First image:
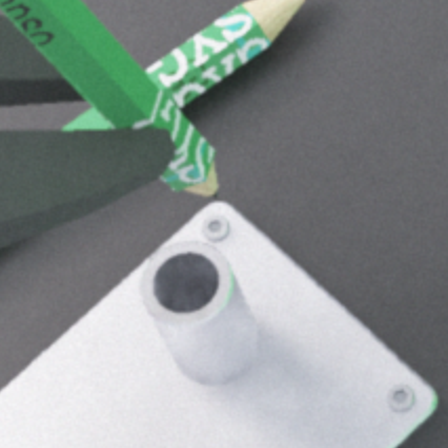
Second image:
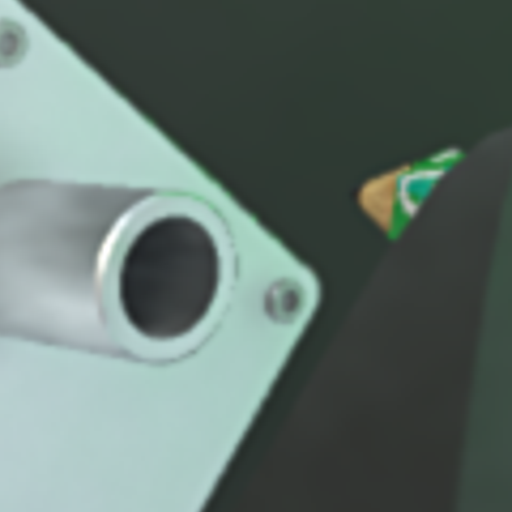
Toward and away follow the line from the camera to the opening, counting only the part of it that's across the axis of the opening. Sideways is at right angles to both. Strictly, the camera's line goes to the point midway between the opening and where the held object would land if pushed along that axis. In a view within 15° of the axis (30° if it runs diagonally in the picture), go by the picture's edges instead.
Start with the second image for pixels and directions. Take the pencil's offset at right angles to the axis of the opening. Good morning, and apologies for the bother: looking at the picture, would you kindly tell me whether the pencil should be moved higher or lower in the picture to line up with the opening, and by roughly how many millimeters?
Lower, by 10 mm
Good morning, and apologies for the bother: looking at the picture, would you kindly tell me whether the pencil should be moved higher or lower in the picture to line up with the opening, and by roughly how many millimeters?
Lower, by 10 mm
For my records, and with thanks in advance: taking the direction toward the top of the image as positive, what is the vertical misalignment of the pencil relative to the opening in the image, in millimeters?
+10 mm
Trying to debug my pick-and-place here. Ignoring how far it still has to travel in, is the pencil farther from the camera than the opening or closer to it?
Farther
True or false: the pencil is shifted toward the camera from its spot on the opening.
False
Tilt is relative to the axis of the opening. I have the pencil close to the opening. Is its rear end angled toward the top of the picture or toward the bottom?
Bottom
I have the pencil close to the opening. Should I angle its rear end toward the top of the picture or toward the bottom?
Top
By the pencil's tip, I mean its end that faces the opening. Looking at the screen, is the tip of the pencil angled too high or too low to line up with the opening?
Too high
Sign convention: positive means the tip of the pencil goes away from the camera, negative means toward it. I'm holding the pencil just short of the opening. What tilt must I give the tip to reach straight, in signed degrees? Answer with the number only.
-8
